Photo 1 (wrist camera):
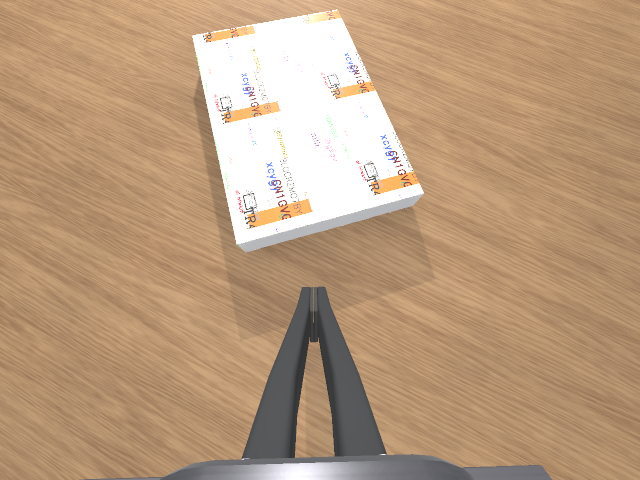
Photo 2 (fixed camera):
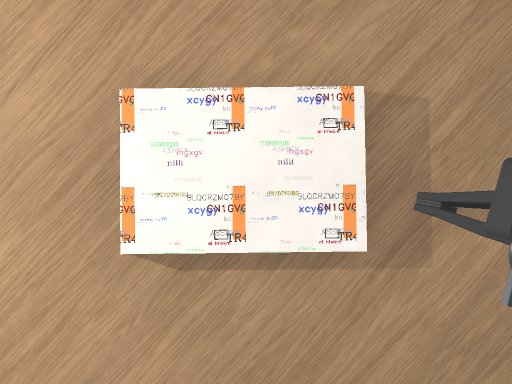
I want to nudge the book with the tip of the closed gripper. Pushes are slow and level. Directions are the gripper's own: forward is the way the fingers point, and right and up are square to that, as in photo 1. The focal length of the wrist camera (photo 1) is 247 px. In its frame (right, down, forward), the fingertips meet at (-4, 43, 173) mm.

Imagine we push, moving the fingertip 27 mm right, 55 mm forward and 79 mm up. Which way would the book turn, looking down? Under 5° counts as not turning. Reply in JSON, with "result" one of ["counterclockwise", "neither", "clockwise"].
{"result": "counterclockwise"}

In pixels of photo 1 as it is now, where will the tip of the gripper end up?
(345, 179)

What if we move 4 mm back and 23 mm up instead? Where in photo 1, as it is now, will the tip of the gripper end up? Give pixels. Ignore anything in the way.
(313, 273)

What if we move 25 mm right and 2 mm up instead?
(349, 297)

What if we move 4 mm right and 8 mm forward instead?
(319, 295)

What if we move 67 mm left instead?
(216, 302)
